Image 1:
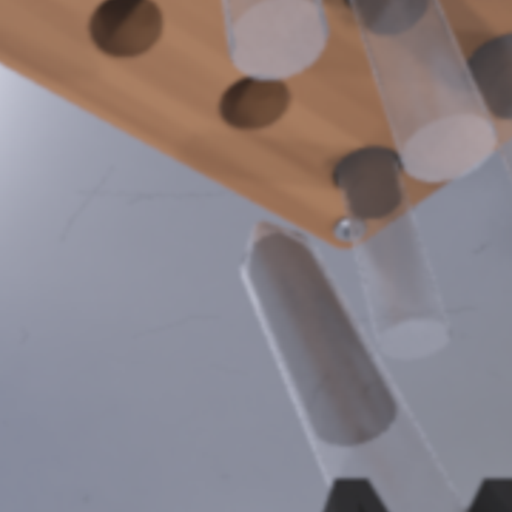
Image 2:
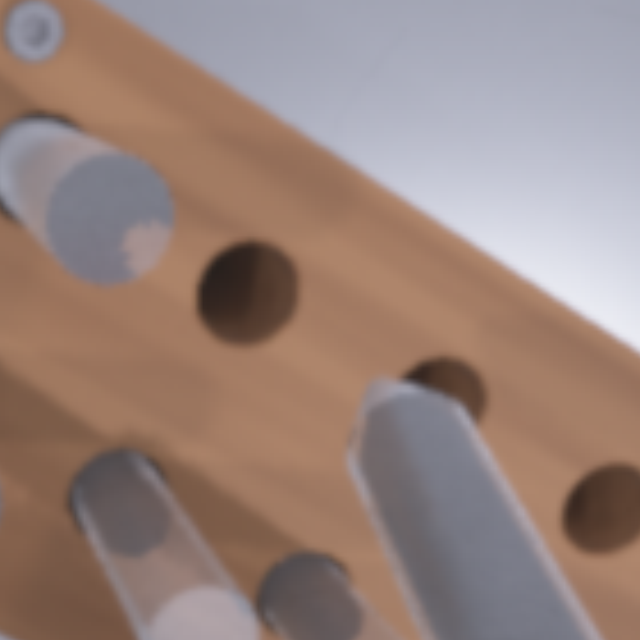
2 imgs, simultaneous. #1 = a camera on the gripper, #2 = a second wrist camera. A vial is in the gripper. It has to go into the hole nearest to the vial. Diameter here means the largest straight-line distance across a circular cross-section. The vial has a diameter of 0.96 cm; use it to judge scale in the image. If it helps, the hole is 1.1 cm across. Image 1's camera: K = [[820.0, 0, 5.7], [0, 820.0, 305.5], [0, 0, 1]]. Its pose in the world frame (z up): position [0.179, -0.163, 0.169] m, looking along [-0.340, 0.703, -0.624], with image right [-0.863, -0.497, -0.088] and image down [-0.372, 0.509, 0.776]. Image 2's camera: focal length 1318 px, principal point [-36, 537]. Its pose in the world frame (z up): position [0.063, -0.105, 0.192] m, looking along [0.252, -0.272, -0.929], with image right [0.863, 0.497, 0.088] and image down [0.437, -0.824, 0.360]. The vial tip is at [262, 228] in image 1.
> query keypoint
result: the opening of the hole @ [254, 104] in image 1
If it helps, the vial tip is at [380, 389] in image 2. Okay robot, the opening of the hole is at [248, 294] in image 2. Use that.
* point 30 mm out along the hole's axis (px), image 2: [352, 362]
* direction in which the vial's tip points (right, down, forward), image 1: [0.00, -0.59, 0.81]
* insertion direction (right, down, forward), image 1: [0.09, -0.78, 0.62]
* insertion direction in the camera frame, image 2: [-0.09, -0.36, 0.93]
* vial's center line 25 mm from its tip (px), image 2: [473, 572]
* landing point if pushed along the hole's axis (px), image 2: [270, 315]

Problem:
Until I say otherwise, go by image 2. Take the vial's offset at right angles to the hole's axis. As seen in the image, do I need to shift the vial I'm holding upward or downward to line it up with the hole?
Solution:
upward

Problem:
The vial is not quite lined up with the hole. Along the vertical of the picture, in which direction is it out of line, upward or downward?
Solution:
Downward

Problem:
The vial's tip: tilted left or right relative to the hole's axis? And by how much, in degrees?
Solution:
right, 4.9 deg

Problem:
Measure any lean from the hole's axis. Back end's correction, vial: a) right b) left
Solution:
a

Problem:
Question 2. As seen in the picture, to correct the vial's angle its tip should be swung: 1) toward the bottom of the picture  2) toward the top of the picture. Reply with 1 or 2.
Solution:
1
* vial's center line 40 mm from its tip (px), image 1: [366, 440]
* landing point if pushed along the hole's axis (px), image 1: [241, 91]

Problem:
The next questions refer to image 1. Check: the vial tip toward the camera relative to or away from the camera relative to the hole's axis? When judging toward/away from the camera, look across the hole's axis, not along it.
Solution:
toward

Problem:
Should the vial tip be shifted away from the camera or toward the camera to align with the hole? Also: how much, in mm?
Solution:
away, 3 mm
